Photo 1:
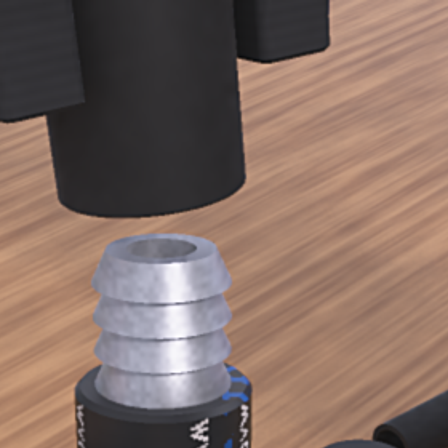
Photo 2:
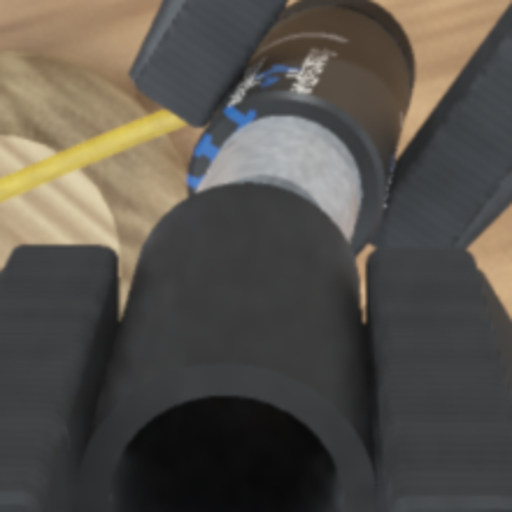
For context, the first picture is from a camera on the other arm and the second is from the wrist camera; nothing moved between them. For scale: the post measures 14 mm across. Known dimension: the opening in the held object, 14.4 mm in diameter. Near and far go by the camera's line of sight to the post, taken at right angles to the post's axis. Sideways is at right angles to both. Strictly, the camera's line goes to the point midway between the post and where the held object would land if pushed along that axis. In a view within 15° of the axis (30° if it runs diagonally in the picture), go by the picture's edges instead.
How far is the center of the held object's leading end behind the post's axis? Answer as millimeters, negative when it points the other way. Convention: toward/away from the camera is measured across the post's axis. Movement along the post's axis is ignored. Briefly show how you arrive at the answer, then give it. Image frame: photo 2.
Photo 2: leading end at [247, 289], post at [265, 237]
Photo 1: leading end at [152, 189], post at [161, 248]
Let g be the gap along the axis, d the offset away from photo 2's camera, and s the offset to the right in photo 2
s ≈ 0.3 mm
In photo 2 it looks 4.5 mm out along the axis: 0.33 g + 0.94 d = 4.5
In photo 1 it looks 5.7 mm out along the axis: 0.96 g + 0.27 d - 0.04 s = 5.7
Solving: g = 5.1 mm, d = 3.0 mm
Answer: 3.0
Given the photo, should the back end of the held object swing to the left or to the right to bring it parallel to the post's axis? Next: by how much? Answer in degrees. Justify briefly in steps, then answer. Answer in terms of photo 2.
Leading end at [247, 289]
30 mm back along its center line: [232, 442]
If it were straight, that would be at [184, 439]
The difference has a component of 45.0 px to the right
At about 15.08 px/mm, that's 45.0 / 15.08 = 3.0 mm
Its back end leans asin(3.0 / 30) = 6° that way, so its leading end points to the left
Answer: 6° left
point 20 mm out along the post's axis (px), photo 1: [157, 33]
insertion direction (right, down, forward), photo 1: [0.00, 0.90, 0.44]
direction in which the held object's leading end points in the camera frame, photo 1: [0.09, 0.87, 0.48]
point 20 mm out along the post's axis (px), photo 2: [230, 320]
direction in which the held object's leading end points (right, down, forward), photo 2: [0.02, -0.28, 0.96]
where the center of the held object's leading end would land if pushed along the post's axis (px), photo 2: [255, 269]
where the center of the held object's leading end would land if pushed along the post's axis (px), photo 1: [153, 240]
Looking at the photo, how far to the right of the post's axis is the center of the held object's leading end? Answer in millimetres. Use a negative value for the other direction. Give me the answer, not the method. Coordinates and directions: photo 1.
-0.8
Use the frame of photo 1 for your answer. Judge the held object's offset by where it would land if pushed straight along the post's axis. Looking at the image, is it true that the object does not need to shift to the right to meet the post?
No
